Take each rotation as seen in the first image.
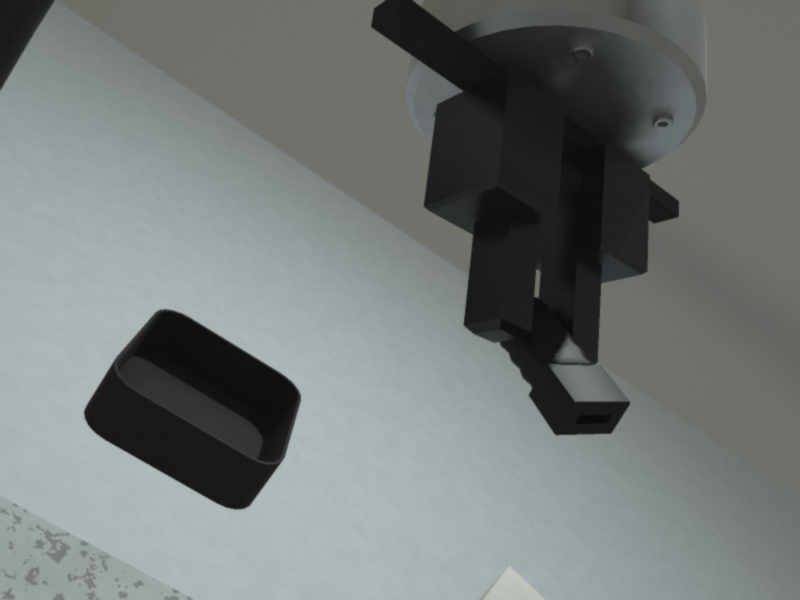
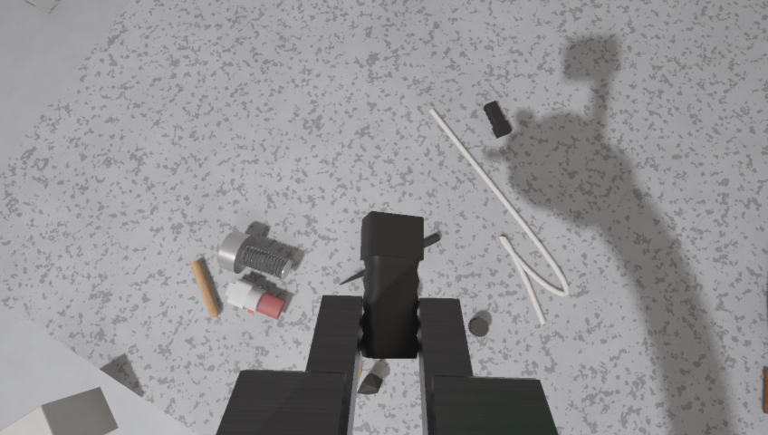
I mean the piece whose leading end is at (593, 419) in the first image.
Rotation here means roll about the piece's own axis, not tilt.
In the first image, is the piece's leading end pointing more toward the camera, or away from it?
Toward
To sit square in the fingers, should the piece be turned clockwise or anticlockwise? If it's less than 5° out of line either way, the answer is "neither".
Clockwise
